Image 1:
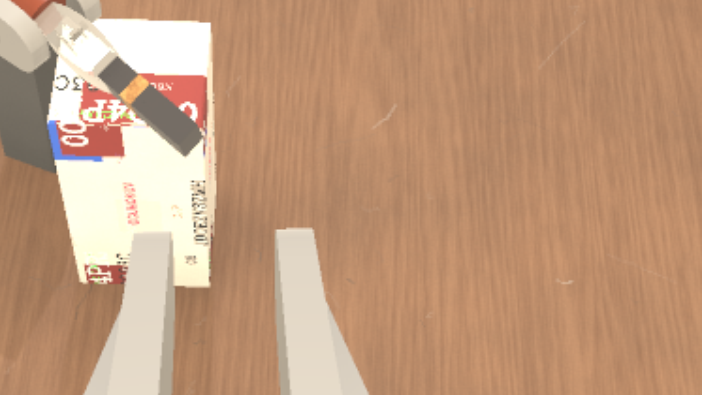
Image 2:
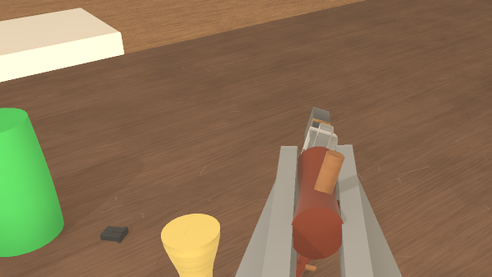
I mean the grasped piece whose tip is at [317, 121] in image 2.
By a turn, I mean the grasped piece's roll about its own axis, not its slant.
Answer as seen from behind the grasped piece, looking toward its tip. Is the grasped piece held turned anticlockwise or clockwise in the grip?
Clockwise

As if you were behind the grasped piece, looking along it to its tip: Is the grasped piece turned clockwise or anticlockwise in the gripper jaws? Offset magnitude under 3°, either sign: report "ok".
Clockwise
